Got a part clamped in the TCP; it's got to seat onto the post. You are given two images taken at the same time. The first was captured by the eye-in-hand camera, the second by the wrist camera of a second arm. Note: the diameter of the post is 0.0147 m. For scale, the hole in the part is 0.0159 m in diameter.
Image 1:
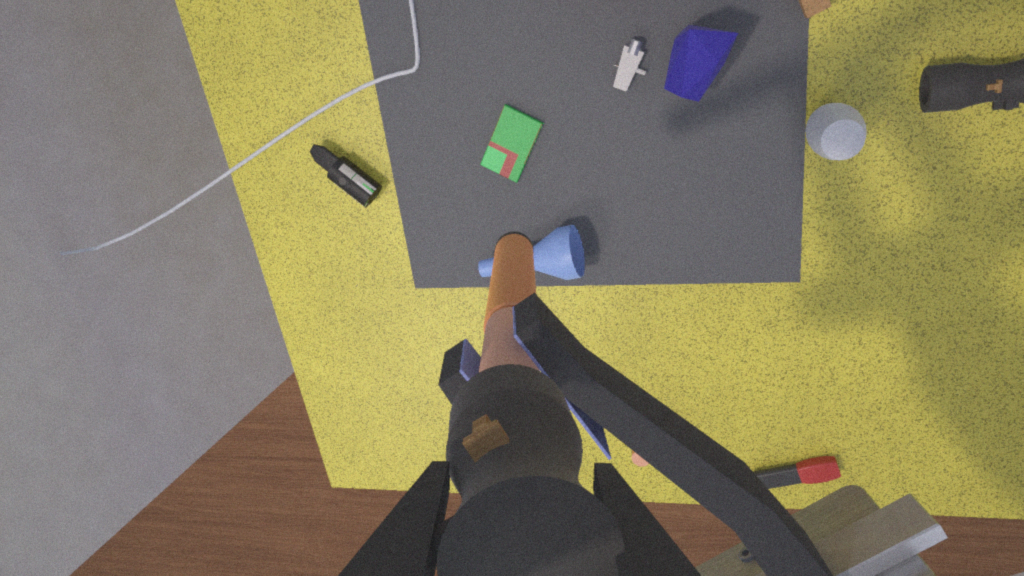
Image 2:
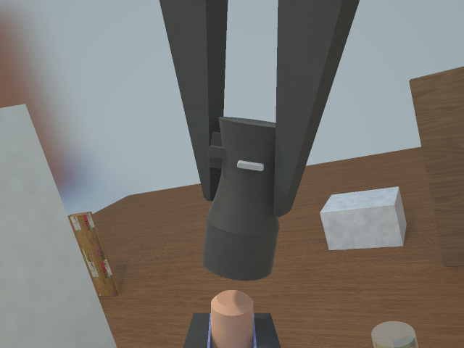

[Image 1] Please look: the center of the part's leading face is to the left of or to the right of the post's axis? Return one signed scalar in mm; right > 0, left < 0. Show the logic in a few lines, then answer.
Leading end at [509, 421], post at [508, 403]
Gap along the axis ≈ 12.0 mm
Pushed straight on, it lands at [510, 394]
Its miss has a component of 1.8 px right
Scale that way ≈ 4.58 px/mm
Offset = 1.8 / 4.58 = 0.4 mm
Answer: 0.4
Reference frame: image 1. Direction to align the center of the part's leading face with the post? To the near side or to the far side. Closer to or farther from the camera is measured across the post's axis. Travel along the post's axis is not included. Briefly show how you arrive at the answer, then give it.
Image 1: leading end at [509, 421], post at [508, 403]
Image 2: leading end at [237, 264], post at [232, 298]
Let g be the gap along the axis, d the offset away from image 1's camera, and s the offset to the right in image 1
s ≈ 0.4 mm
In image 1 it looks 3.6 mm out along the axis: 0.45 g + 0.89 d = 3.6
In image 2 it looks 11.0 mm out along the axis: 0.85 g - 0.42 d - 0.31 s = 11.0
Solving: g = 12.1 mm, d = -2.1 mm
Answer: far side
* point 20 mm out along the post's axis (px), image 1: [506, 451]
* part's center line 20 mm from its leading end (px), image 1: [516, 465]
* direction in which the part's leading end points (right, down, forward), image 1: [-0.06, -0.19, 0.98]
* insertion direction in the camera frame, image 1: [0.01, -0.29, 0.96]
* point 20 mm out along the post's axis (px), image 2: [232, 244]
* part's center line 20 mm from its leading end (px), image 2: [244, 208]
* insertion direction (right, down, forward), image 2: [0.00, 0.97, 0.25]
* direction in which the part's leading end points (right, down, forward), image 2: [-0.13, 0.97, 0.20]
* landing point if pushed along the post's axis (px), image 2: [236, 295]
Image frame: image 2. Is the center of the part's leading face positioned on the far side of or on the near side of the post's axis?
far side
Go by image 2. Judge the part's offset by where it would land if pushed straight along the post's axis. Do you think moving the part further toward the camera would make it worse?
No
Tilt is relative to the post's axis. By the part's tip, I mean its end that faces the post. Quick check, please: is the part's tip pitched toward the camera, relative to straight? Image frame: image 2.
Yes
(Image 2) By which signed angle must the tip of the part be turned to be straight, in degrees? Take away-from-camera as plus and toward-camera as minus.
+3°
